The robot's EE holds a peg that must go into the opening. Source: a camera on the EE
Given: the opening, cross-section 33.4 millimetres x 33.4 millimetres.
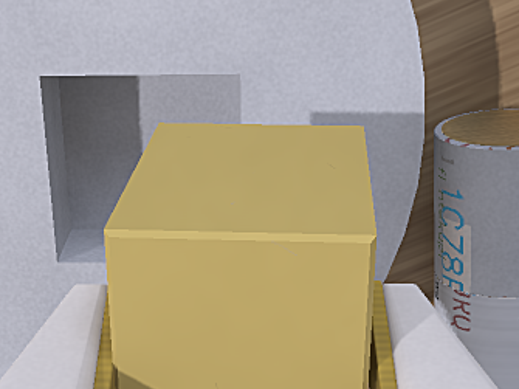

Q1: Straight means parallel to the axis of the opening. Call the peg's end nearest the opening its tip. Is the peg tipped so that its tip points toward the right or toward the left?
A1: Its tip points toward the right.

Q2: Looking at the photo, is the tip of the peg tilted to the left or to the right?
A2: To the right.

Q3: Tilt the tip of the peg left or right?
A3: Left

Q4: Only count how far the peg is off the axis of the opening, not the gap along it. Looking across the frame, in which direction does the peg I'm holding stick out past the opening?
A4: To the right.

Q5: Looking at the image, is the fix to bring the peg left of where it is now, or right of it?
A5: The fix is to bring it left.

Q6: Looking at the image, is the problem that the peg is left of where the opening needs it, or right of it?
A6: It's right of it.

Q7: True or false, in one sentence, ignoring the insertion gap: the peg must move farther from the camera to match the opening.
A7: True, it must move farther from the camera.

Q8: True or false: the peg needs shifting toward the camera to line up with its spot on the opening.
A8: False

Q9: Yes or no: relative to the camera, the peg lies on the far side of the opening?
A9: No
